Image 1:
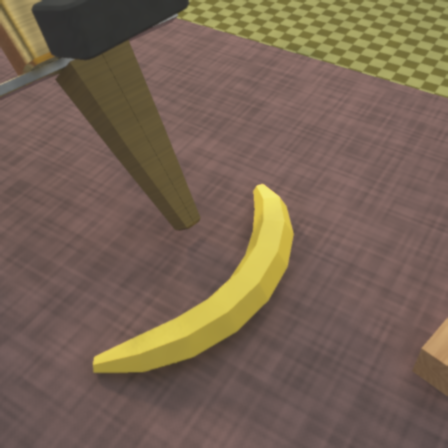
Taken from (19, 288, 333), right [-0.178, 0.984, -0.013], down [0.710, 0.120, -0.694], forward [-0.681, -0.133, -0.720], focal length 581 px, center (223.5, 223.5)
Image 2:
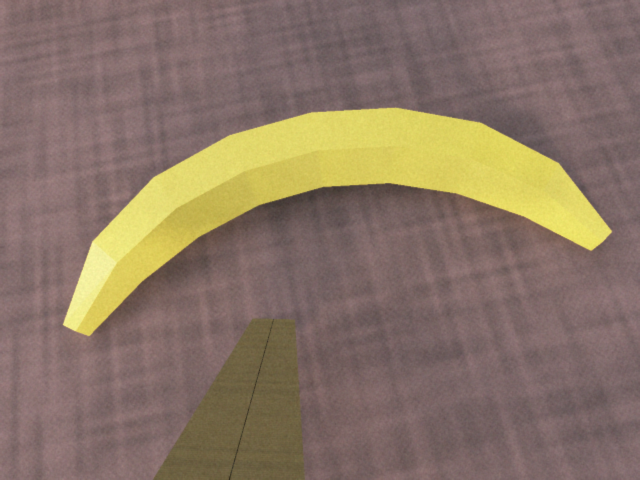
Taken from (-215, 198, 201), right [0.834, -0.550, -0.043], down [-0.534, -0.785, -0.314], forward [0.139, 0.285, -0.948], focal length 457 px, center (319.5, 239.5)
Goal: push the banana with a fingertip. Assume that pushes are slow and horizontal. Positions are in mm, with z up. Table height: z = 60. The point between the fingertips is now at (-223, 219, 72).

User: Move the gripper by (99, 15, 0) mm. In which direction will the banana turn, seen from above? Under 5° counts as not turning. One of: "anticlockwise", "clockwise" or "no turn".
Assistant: anticlockwise
